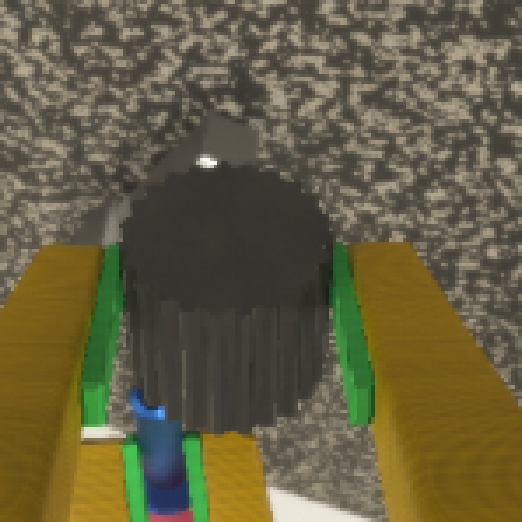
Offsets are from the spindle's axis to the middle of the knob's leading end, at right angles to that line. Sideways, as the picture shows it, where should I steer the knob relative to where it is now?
Further left
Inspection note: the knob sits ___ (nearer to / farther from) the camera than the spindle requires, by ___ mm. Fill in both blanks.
Nearer to, 1.3 mm
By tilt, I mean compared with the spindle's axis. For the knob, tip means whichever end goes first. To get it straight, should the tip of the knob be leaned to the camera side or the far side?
Lean it 16° to the far side.
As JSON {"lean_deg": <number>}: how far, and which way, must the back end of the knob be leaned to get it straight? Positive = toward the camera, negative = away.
{"lean_deg": 16}
